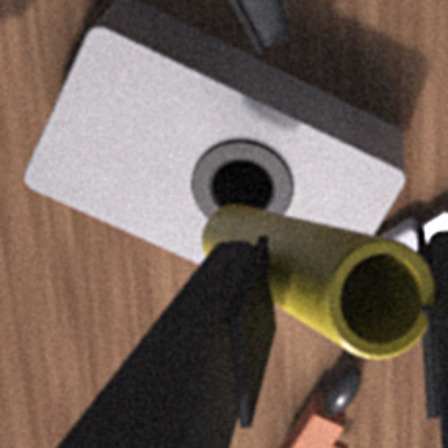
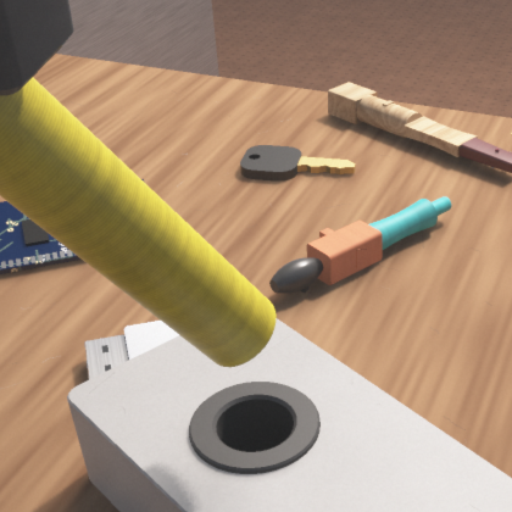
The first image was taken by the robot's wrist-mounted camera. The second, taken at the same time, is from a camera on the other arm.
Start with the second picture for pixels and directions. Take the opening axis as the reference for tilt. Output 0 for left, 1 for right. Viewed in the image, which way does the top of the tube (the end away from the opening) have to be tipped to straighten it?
1
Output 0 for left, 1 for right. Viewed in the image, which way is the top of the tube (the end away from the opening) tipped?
0
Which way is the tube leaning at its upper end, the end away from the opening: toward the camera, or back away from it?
Toward the camera
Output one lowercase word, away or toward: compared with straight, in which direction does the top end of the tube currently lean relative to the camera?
toward
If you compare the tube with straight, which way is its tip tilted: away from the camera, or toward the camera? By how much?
Away from the camera, 15 degrees
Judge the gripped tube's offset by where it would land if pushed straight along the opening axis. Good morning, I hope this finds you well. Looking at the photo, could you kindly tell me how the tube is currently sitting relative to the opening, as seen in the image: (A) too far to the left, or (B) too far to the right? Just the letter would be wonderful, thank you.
A
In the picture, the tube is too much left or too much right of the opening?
Too much left
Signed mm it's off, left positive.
0.8 mm
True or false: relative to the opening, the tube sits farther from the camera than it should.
True
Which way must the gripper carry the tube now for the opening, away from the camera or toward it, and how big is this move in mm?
Toward the camera, 1.5 mm.
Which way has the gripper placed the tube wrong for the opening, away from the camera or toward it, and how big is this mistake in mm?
Away from the camera, 1.5 mm.
